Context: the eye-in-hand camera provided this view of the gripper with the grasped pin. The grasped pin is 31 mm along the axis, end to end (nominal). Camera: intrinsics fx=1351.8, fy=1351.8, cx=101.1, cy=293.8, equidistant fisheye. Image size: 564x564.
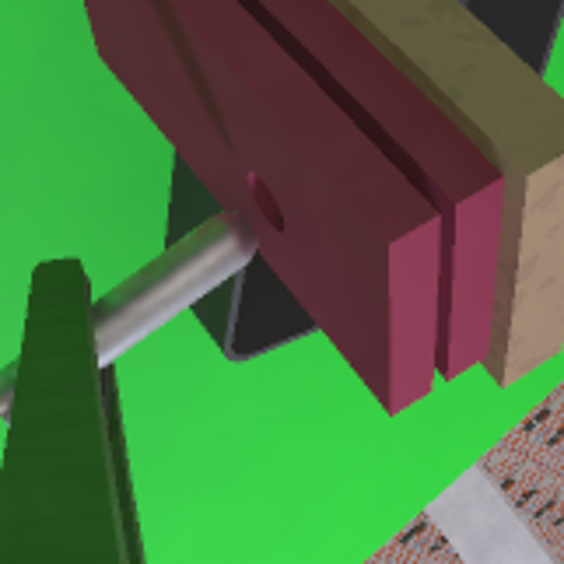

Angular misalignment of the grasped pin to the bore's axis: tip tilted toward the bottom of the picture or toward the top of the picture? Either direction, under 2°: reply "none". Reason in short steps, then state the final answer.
Tip at (251, 224)
20 mm back along its center line: (87, 342)
If it were straight, that would be at (75, 323)
The difference has a component of 23.0 px toward the bottom of the picture
At about 10.25 px/mm, that's 23.0 / 10.25 = 2.2 mm
Its back end leans asin(2.2 / 20) = 6° that way, so its tip points toward the top of the picture
=> up

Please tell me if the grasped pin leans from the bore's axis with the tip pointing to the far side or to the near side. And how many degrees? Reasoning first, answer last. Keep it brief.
If it were straight, the grasped pin would be seen about 75° from end-on
It's seen about 84° from end-on
Its back end leans 84 - 75 = 9° to the far side, so its tip points to the near side
=> near side, 9°

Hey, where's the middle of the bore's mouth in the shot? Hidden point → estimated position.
(266, 202)

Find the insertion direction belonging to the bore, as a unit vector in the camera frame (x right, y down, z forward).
[0.86, -0.49, 0.14]

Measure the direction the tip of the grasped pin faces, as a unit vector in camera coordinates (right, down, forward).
[0.81, -0.59, -0.01]

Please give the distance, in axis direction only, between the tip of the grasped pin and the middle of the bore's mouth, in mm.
1.5 mm

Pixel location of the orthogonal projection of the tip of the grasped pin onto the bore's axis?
(253, 209)

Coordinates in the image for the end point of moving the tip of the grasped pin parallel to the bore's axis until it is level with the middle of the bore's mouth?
(263, 217)
